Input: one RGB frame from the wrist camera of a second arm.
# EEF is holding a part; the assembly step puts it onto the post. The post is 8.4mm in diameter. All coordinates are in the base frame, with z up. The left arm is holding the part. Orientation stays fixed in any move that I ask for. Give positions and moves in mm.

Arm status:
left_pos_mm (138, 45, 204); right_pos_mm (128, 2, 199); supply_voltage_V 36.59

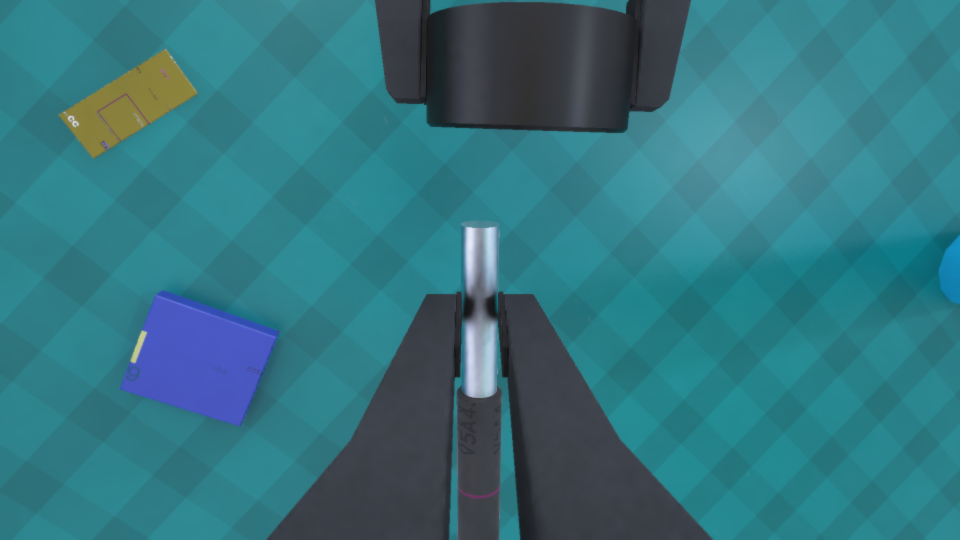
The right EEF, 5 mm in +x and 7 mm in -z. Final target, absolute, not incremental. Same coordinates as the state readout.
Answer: (133, 2, 192)
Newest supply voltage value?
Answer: 36.59 V
